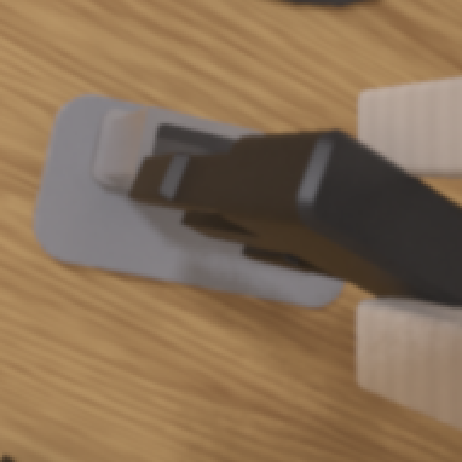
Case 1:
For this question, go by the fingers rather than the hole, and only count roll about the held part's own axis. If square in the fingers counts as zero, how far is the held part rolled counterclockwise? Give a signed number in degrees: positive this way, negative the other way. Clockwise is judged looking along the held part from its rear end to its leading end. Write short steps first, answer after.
Across its leading end, its midline runs from (192, 230) to (209, 189)
Square in the fingers, that would run from (200, 232) to (201, 187)
So it's rolled about 24° clockwise
Final answer: -24

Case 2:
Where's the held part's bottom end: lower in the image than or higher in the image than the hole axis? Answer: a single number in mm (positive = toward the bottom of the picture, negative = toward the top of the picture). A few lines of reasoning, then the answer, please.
Leading end at (200, 209), hole at (231, 161)
Gap along the axis ≈ 8.9 mm
Pushed straight in, it lands at (184, 206)
Its miss has a component of 49.3 px toward the bottom of the picture
Scale that way ≈ 5.34 px/mm
Offset = 49.3 / 5.34 = 9.2 mm
Final answer: 9.2

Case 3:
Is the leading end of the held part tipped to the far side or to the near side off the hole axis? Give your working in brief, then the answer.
Leading end at (200, 209)
30 mm back along its center line: (325, 225)
If it were straight, that would be at (284, 227)
The difference has a component of 42.7 px to the far side
At about 7.24 px/mm, that's 42.7 / 7.24 = 5.9 mm
Its rear end leans asin(5.9 / 30) = 11° that way, so its leading end points to the near side
Final answer: near side

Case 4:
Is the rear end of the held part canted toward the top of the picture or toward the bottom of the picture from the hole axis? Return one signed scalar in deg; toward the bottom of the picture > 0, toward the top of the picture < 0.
-1

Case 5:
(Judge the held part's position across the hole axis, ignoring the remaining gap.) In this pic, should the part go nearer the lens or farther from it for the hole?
Farther

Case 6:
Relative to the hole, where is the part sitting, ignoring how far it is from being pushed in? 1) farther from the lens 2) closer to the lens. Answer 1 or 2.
2

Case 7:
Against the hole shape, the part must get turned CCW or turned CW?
CCW

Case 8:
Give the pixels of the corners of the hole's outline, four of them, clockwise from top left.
(158, 121), (310, 156), (302, 199), (149, 166)

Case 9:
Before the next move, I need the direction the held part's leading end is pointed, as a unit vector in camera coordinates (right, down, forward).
[-0.38, 0.04, 0.92]

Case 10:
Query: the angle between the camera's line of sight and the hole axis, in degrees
23

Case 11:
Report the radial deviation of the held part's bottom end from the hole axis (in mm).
12.7
